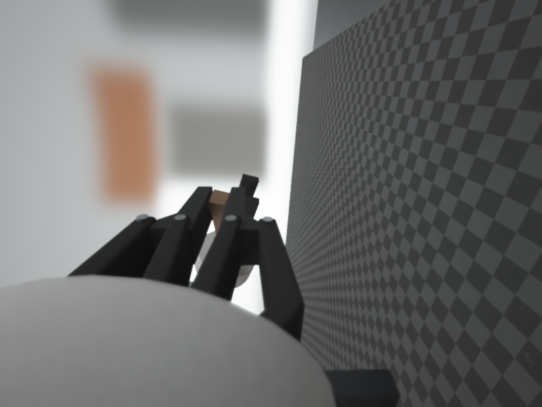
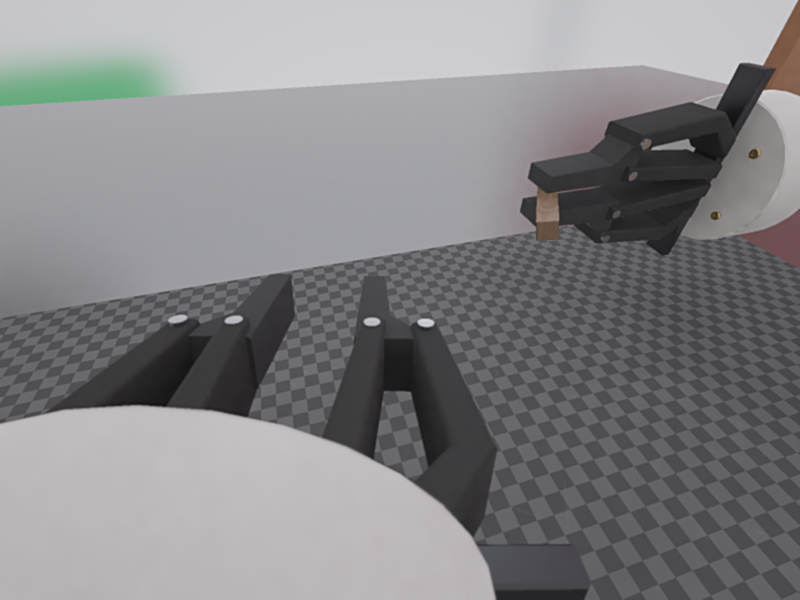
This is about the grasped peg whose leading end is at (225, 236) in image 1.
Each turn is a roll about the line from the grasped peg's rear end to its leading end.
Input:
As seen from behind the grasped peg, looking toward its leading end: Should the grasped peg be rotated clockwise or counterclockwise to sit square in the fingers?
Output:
Counterclockwise
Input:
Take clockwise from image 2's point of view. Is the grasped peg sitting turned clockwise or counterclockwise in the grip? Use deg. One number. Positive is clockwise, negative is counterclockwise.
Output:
-13
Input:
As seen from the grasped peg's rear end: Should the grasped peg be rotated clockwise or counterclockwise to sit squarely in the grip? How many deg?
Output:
Counterclockwise, 13°
